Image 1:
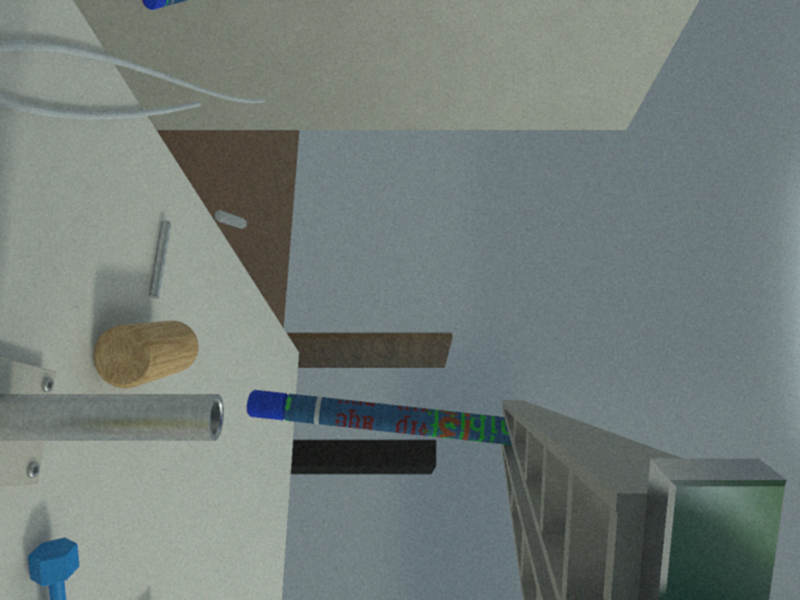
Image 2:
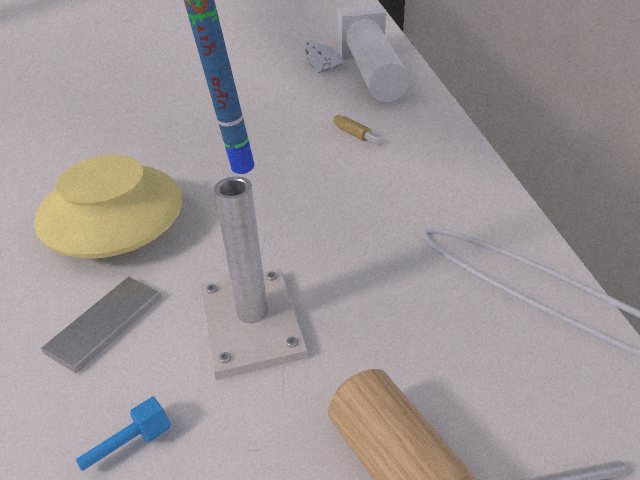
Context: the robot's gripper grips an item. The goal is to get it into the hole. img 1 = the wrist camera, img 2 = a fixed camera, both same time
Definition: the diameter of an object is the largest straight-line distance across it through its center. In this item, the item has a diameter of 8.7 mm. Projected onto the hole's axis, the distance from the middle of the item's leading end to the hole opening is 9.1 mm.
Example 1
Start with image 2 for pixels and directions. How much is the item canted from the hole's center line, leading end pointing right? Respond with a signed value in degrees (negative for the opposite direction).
6
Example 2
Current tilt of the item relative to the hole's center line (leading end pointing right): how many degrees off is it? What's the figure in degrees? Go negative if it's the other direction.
6
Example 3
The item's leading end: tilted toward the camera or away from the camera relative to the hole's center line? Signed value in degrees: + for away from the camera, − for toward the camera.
3
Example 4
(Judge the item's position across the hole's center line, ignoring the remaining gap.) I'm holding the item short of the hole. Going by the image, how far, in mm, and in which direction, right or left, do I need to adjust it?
4.8 mm, left
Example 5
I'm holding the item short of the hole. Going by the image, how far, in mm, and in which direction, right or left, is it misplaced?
4.8 mm, right
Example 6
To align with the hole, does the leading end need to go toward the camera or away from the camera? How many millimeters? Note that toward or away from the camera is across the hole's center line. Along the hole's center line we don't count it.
Away, 2.3 mm
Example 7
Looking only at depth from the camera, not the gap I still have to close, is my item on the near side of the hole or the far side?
It's on the near side.
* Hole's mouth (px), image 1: (216, 417)
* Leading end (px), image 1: (249, 402)
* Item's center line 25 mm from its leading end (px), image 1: (328, 411)
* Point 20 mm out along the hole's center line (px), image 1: (281, 417)
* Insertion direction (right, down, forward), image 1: [-1.00, 0.00, 0.00]
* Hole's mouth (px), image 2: (233, 187)
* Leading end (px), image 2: (243, 168)
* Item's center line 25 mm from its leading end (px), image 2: (228, 109)
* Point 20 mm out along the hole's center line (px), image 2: (225, 141)
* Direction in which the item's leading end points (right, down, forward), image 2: [0.12, 0.71, 0.70]
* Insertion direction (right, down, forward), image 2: [0.03, 0.76, 0.65]
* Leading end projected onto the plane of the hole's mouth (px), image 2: (246, 188)
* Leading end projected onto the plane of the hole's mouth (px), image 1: (220, 402)
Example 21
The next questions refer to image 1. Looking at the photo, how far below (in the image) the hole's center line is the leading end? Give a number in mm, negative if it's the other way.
-4.4
